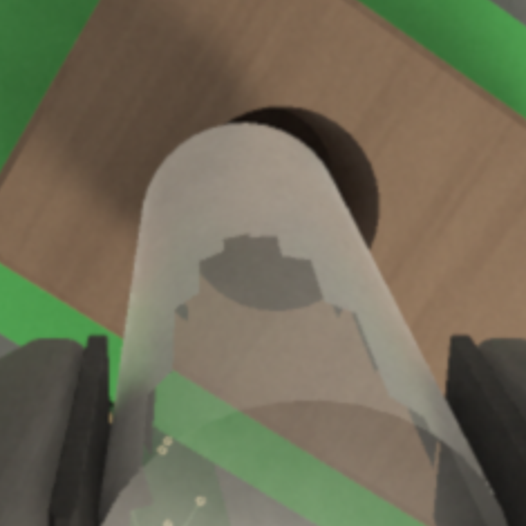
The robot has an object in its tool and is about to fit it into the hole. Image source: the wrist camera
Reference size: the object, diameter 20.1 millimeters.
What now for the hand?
Swing the object's tail end 8° up in the image, pivoting on its tip. Move the object 4.8 mm right. Then push it straight in.

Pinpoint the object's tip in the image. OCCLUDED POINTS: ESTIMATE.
(240, 222)

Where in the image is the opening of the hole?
(279, 210)

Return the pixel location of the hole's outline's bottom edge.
(277, 311)

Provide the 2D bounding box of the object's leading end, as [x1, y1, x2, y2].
[152, 132, 329, 307]

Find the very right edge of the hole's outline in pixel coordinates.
(379, 210)

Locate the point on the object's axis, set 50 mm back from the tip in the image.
(271, 411)

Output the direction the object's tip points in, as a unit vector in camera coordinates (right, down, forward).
[0.00, -0.42, 0.91]

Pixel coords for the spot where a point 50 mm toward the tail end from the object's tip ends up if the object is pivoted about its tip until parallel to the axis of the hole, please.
(300, 304)

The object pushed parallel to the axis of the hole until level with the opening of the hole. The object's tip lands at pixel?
(235, 215)

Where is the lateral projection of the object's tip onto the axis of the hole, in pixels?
(287, 218)
